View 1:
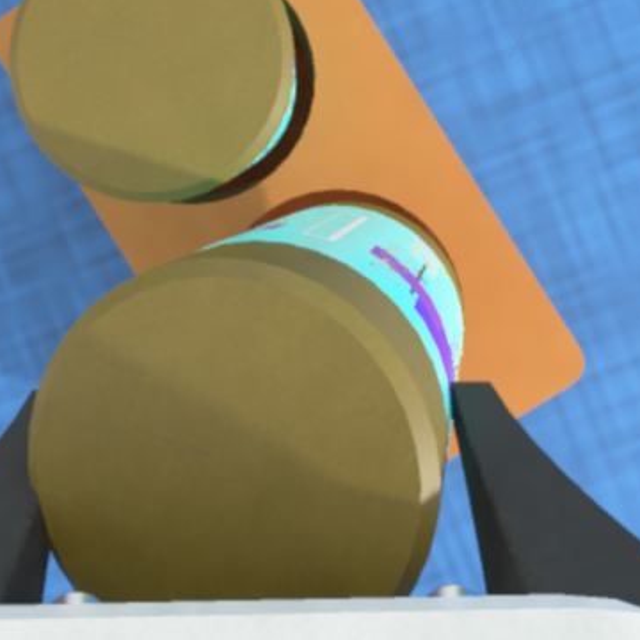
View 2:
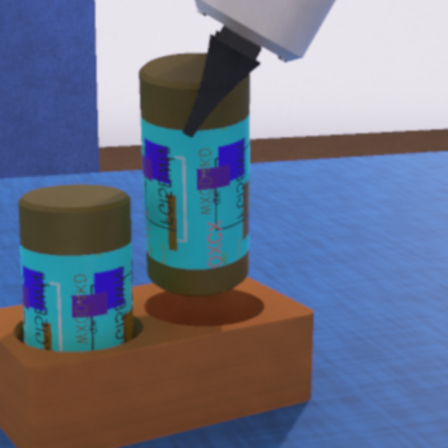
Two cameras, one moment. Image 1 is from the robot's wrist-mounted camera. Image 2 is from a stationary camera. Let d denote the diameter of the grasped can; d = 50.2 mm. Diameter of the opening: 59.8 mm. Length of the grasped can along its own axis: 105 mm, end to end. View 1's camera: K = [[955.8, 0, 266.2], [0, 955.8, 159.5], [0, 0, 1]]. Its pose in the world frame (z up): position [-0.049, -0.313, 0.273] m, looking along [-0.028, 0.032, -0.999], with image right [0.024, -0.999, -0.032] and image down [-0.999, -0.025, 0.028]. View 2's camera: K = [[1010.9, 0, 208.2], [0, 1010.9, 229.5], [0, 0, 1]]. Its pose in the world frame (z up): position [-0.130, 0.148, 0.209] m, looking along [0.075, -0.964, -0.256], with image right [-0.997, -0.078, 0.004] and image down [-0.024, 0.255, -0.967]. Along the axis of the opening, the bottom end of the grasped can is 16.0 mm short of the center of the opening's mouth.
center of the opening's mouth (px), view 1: (338, 314)
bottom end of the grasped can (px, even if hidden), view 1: (349, 313)
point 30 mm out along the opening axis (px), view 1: (344, 341)
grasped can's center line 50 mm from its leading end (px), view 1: (307, 366)
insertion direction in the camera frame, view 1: [0.03, -0.03, 1.00]
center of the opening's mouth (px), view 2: (204, 305)
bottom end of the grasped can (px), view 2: (198, 273)
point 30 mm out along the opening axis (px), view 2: (204, 246)
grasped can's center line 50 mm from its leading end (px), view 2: (196, 179)
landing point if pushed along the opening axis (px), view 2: (197, 304)
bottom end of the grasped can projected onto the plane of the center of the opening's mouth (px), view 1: (345, 301)

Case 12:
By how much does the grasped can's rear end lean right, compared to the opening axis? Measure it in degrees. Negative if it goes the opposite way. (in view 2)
-1

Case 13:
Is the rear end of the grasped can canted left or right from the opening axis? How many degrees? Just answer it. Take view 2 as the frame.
left, 1°

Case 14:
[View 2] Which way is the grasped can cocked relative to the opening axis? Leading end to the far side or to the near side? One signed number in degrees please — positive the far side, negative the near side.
11

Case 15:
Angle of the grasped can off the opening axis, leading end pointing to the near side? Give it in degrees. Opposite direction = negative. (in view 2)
-11

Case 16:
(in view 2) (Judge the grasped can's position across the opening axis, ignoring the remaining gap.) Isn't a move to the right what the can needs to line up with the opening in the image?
Yes

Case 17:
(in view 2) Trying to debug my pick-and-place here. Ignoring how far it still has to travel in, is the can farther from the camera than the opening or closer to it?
Farther

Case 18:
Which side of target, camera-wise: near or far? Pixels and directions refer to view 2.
Far.

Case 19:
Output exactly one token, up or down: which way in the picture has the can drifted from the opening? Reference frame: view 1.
up
